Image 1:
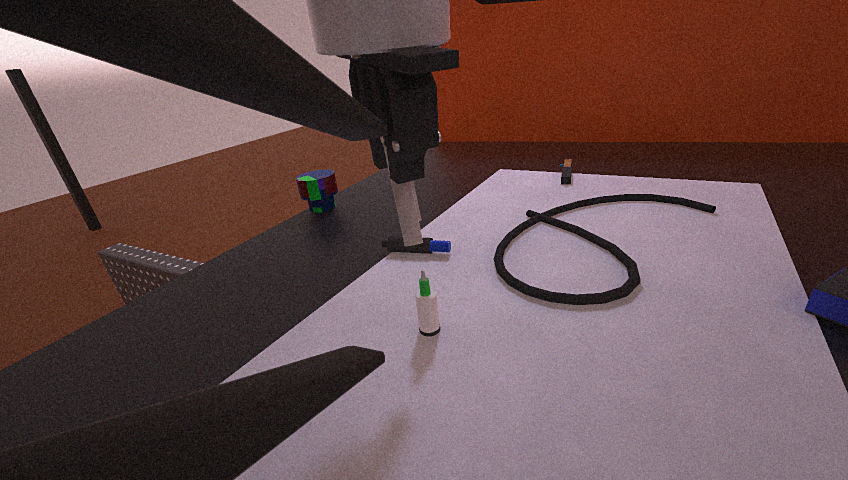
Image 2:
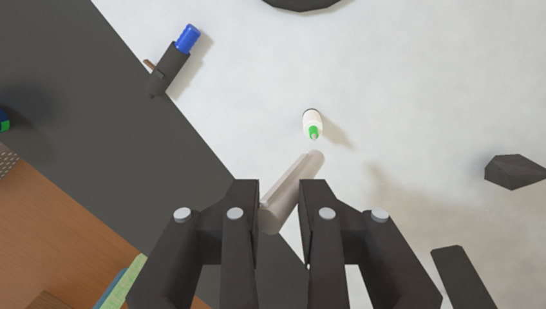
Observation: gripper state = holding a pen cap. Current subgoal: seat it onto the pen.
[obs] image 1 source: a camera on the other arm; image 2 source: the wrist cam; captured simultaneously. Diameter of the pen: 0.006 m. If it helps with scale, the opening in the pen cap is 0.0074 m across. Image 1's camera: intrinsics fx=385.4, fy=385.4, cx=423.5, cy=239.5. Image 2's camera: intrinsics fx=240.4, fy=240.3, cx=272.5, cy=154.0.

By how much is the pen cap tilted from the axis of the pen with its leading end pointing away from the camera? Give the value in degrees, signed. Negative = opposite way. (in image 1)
-20
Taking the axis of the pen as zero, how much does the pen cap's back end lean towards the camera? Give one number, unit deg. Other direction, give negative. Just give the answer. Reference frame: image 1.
-20
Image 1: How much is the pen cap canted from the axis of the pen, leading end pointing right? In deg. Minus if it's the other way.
5
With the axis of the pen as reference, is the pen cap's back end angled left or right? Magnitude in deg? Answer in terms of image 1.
Left, 5 degrees
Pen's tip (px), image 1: (422, 270)
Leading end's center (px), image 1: (413, 244)
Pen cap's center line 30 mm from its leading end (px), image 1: (402, 188)
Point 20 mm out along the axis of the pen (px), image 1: (418, 237)
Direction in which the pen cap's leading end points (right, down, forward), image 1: [0.20, 0.97, 0.10]
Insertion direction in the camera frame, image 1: [0.10, 0.89, 0.43]
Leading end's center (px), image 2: (315, 158)
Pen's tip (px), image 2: (314, 139)
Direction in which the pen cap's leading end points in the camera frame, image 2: [0.44, -0.37, 0.82]
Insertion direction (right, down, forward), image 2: [0.10, -0.46, 0.88]
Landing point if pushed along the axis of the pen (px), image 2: (313, 144)
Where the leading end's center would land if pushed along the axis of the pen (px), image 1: (417, 271)
